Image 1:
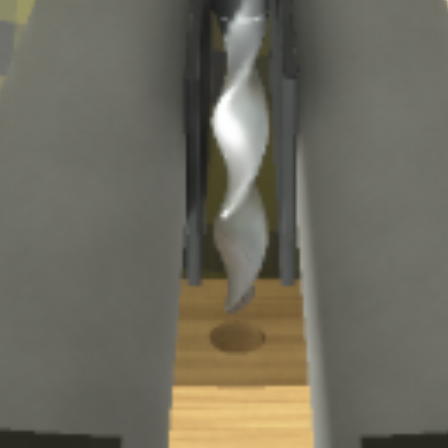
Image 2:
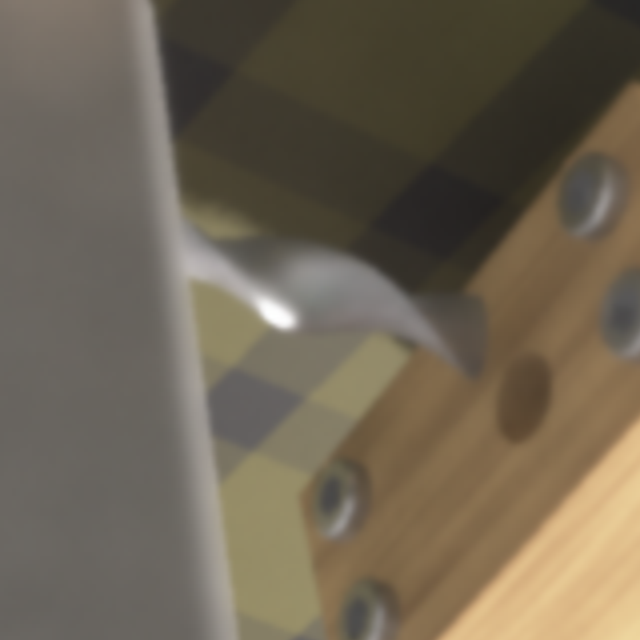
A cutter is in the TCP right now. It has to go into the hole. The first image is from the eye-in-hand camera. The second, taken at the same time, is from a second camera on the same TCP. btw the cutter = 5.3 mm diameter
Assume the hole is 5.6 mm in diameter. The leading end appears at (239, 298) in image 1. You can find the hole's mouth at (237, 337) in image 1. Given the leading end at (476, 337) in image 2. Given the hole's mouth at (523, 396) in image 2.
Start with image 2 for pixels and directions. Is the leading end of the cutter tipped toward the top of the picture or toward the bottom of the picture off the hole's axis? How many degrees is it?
Up, 1°

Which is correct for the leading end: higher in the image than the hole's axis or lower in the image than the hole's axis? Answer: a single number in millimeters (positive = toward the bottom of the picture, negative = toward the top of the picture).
-2.5

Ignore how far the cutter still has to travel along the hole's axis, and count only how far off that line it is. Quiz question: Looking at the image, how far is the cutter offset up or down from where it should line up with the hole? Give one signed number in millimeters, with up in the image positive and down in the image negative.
+2.5 mm

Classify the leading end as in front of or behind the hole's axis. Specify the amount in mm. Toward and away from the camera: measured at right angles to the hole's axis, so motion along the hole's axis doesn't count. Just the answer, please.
Behind, 2.5 mm
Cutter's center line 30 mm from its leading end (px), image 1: (240, 51)
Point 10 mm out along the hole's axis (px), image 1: (237, 260)
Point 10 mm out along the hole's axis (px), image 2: (377, 351)
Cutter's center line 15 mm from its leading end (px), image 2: (259, 274)
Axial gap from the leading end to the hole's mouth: 2.5 mm
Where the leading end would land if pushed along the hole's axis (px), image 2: (511, 348)
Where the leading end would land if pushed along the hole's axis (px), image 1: (239, 317)
